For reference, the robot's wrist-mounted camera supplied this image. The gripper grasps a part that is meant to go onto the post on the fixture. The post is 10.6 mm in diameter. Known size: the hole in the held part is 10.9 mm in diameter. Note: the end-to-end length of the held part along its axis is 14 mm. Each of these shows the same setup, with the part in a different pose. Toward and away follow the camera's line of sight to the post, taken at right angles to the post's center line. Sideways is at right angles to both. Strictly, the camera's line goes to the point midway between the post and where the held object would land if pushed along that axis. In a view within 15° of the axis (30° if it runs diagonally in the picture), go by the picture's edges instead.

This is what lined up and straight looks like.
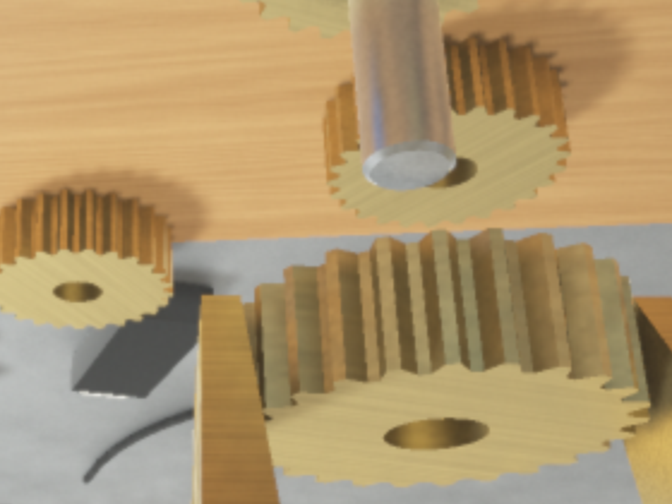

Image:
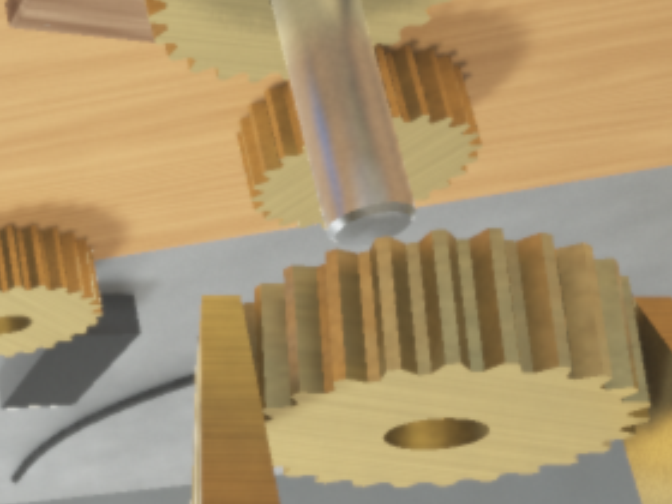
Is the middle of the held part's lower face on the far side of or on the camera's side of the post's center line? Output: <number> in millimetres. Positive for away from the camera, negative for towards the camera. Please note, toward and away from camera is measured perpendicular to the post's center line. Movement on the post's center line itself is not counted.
-4.1
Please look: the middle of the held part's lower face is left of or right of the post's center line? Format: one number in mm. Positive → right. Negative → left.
3.1

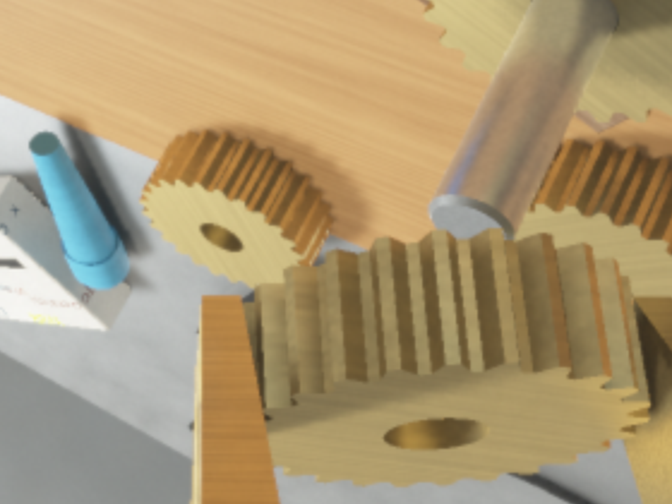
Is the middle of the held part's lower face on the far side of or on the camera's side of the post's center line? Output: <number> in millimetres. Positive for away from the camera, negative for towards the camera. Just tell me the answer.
-5.5

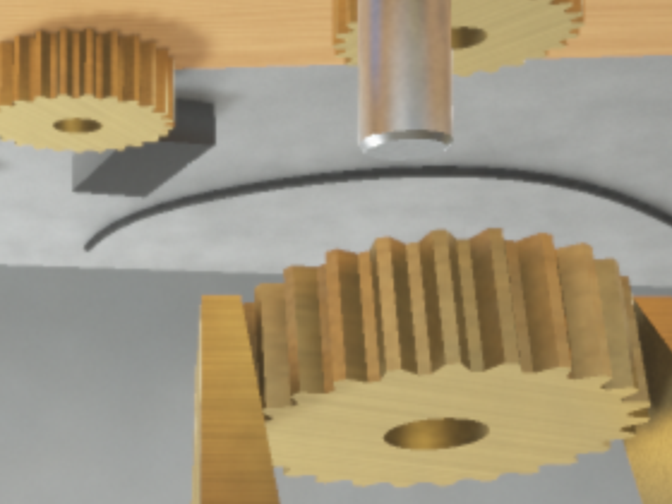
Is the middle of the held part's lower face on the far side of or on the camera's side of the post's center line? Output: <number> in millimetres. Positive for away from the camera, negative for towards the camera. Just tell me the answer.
-4.8
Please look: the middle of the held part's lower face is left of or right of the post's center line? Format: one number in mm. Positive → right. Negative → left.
1.6

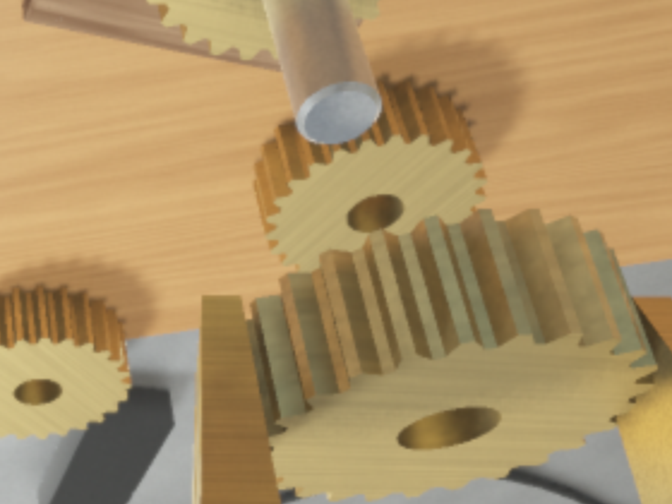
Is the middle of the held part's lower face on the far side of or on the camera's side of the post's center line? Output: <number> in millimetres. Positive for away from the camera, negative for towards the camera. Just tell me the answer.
0.9
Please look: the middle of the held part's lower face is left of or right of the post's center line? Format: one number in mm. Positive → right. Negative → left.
1.7

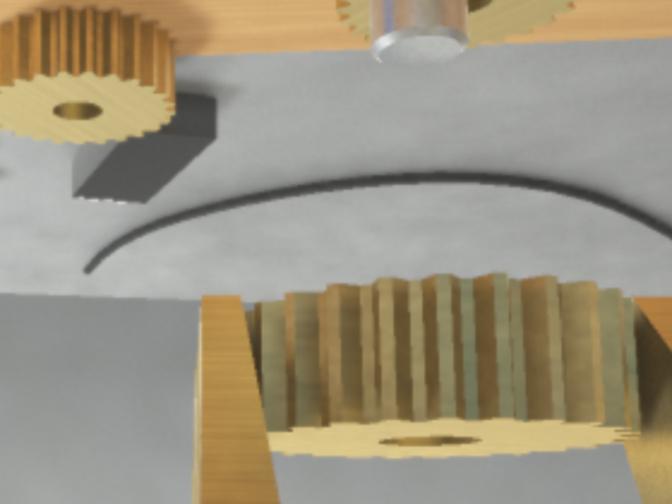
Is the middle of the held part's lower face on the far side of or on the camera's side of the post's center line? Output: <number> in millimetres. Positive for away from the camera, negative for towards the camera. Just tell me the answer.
2.1
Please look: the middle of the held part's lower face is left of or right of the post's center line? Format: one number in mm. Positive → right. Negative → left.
-0.5

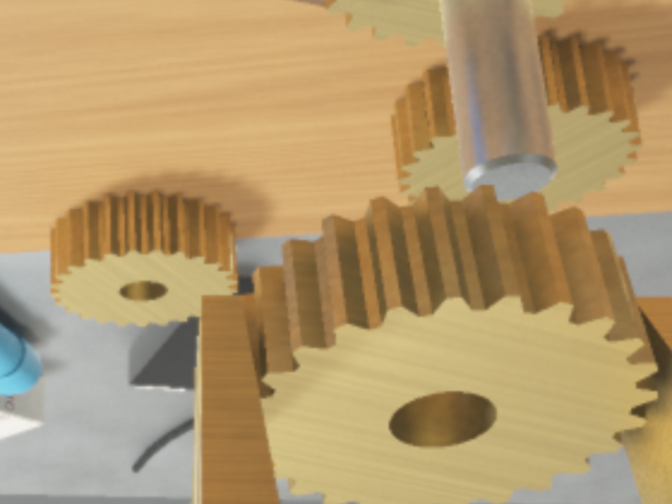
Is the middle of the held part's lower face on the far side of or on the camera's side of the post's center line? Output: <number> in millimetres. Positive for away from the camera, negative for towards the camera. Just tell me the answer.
-7.4
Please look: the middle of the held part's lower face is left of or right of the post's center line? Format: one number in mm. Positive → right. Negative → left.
-11.2
